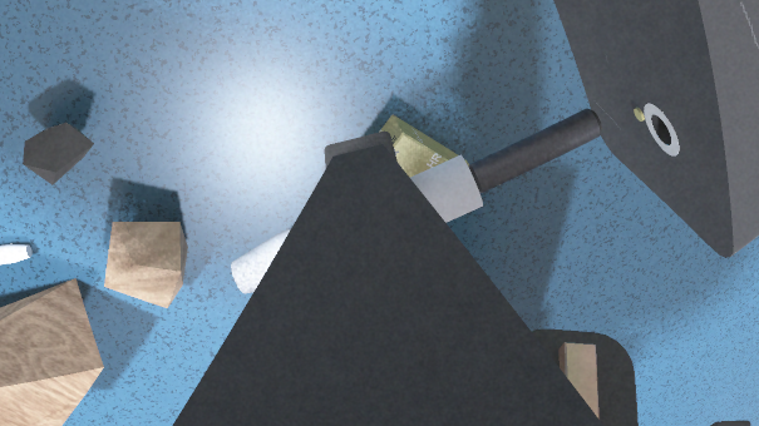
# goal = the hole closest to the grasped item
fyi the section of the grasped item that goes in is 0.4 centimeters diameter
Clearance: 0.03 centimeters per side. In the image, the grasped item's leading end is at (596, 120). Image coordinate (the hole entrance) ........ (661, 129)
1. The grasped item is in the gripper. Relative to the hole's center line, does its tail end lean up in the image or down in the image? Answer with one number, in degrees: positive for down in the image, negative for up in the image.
-5
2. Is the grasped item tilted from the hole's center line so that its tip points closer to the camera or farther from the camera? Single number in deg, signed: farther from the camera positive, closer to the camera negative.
1
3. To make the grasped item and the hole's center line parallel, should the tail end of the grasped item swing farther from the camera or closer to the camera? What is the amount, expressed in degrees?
Farther, 1°
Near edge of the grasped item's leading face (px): (599, 118)
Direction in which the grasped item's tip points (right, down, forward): [0.91, -0.41, -0.12]
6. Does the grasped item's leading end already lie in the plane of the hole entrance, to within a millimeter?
No
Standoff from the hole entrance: 7.1 mm
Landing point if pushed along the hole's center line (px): (639, 93)
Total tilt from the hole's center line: 5°
